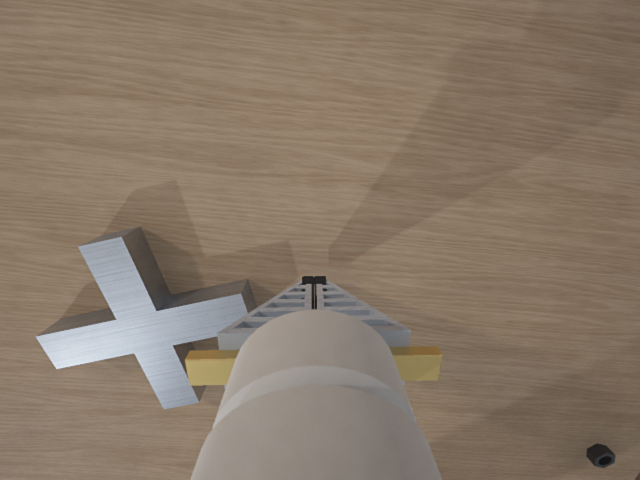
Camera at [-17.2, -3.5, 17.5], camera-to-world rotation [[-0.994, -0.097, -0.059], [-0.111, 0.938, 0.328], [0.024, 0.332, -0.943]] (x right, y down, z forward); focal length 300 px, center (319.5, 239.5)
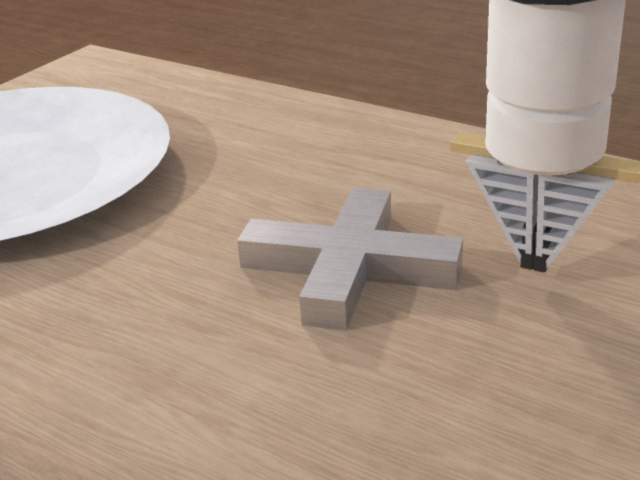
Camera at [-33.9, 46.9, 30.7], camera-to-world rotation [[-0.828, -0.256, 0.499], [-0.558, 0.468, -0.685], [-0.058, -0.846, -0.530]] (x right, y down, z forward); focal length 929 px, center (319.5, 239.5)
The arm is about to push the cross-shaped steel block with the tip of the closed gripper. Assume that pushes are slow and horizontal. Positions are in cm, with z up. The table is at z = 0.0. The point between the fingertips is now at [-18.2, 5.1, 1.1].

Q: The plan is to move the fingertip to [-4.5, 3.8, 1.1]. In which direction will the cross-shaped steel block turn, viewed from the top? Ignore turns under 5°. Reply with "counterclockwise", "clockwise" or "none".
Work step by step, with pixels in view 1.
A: The push goes from [314, 284] to [77, 242].
In view 1, it goes mostly left.
The center of mass is at [153, 323].
The push's line passes above the center of mass.
Pushing left, above the center of mass, turns it counterclockwise.
Answer: counterclockwise
